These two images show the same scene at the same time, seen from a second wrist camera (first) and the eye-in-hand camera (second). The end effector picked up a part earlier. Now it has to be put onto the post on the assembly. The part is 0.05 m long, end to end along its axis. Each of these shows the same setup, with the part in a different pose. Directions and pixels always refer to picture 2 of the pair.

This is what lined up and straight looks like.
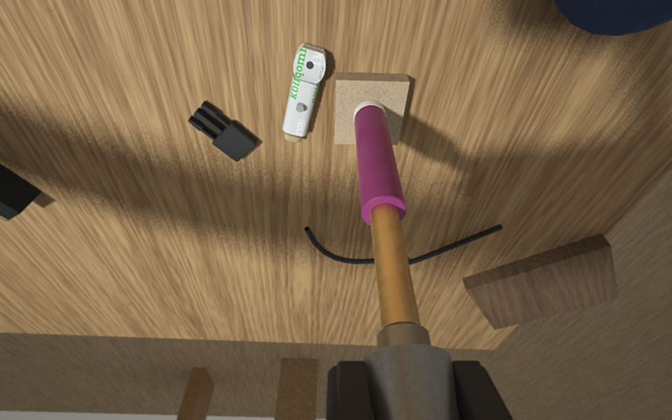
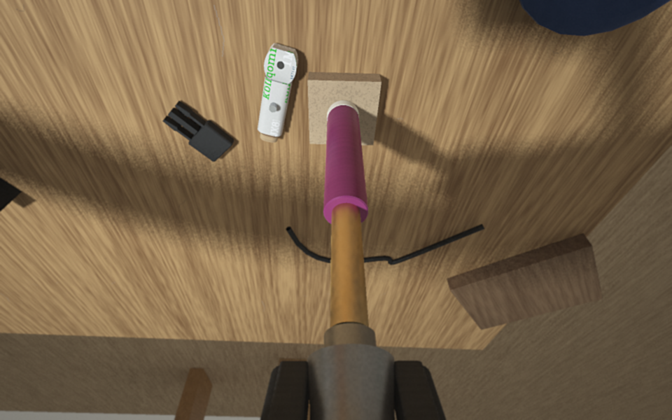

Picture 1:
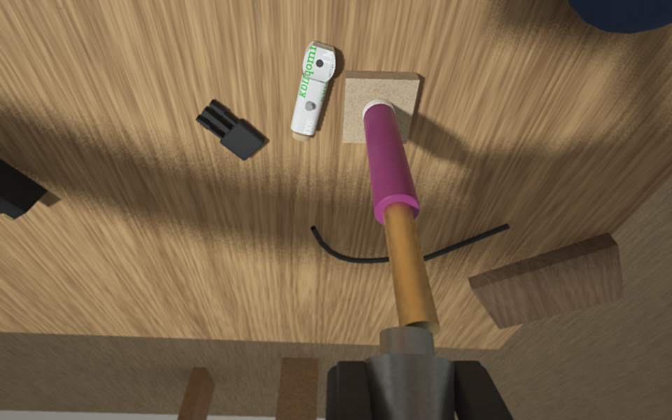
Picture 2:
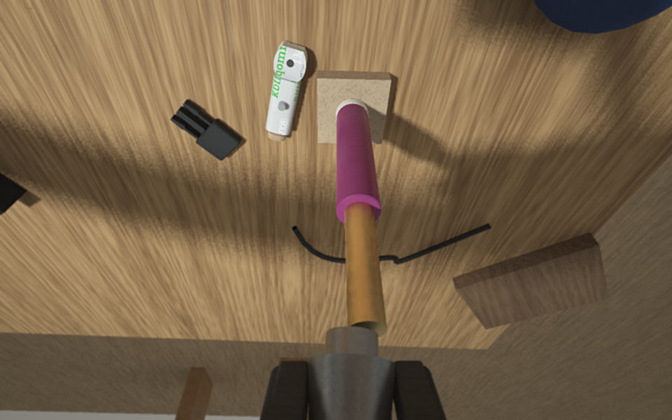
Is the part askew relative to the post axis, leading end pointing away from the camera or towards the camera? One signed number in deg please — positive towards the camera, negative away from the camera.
+10

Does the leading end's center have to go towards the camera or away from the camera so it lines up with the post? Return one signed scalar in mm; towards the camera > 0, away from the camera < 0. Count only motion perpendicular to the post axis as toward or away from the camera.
-2

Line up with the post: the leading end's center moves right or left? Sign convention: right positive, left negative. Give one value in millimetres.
+5
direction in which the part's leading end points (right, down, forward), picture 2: [0.06, -0.82, 0.58]

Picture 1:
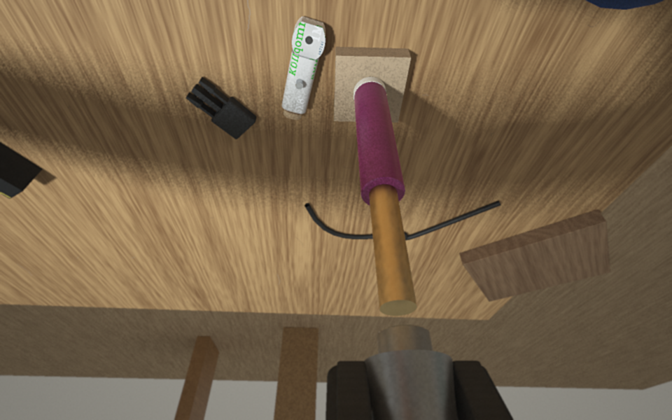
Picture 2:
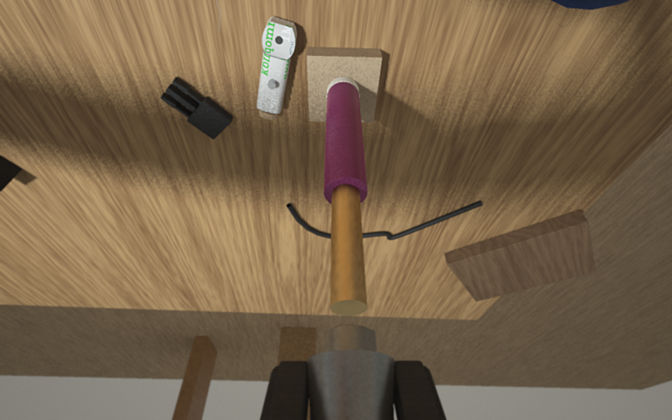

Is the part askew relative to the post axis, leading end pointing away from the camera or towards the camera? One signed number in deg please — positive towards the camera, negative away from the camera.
+2

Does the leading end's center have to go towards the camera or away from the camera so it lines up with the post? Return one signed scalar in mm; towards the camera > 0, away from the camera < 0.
-3

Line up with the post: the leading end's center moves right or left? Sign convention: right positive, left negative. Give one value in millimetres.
0
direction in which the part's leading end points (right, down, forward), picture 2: [0.01, -0.77, 0.64]
